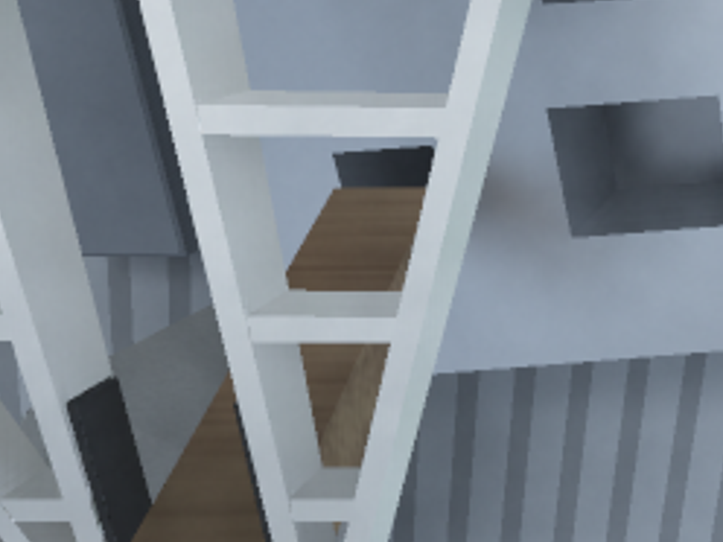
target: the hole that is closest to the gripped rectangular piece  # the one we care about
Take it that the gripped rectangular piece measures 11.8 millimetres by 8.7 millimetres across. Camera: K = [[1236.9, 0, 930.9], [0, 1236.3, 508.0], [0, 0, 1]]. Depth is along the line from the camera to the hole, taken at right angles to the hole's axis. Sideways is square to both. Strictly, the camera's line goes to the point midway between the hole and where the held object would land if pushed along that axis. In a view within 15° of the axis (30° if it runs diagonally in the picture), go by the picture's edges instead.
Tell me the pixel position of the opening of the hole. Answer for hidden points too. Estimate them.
(392, 187)
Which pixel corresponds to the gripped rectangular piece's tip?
(393, 219)
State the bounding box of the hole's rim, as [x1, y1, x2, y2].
[332, 145, 450, 229]
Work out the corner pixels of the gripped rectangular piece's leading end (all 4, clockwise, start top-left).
(334, 187), (434, 187), (450, 249), (354, 250)
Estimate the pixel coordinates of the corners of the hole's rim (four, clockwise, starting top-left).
(332, 153), (433, 145), (450, 221), (352, 229)
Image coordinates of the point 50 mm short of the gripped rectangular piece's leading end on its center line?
(263, 488)
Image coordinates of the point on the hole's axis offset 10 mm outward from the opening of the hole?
(364, 203)
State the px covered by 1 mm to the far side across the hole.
7.3
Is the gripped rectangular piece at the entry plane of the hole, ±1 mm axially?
no
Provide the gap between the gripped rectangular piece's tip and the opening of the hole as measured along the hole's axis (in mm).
10.2 mm
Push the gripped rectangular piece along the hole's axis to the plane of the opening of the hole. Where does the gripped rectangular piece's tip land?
(420, 202)
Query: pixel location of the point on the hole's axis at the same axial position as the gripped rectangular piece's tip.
(363, 203)
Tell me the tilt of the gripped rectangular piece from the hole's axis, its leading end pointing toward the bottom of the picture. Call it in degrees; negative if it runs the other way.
-16
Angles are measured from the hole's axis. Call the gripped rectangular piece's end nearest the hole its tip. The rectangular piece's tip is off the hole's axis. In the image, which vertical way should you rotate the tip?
Down
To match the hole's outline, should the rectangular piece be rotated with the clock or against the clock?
against
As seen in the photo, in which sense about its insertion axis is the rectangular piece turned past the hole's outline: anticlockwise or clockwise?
clockwise
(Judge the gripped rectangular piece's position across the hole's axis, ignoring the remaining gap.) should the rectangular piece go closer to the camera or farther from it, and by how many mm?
farther from the camera, 2.0 mm
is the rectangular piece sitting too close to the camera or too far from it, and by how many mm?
too close to the camera, 2.0 mm
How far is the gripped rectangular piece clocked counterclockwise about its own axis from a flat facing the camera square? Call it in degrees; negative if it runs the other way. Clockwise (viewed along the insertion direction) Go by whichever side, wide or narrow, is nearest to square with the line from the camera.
34
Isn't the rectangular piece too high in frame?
No
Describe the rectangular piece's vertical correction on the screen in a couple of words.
Move it up
